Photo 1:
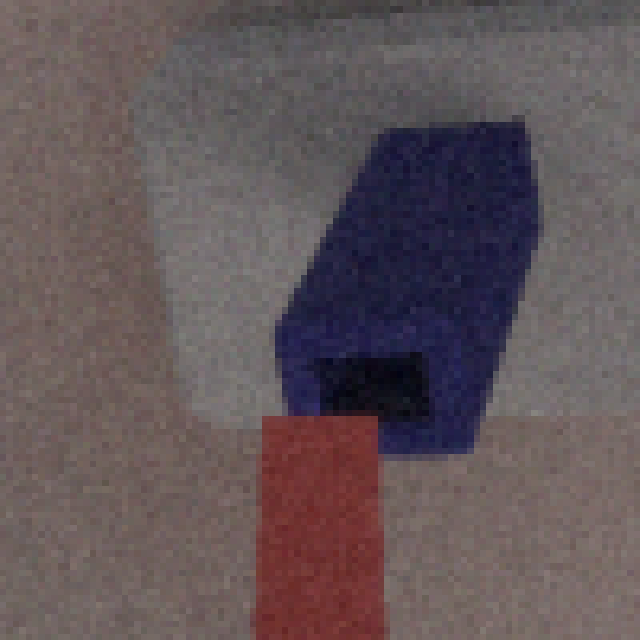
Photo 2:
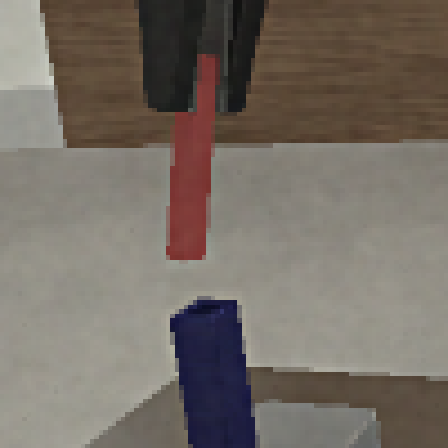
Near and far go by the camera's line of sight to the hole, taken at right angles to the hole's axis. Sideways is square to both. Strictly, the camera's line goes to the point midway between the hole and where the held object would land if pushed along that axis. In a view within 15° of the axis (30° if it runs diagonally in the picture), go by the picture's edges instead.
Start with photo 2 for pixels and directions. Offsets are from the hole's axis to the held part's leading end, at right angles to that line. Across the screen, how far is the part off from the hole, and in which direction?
2.1 mm to the left

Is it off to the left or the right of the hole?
left

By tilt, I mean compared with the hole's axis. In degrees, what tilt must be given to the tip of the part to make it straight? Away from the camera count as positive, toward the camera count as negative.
+6°

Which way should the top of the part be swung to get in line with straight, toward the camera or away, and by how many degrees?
Toward the camera, 6°

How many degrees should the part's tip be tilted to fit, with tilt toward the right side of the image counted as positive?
11°

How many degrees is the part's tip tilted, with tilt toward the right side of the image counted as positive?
-11°
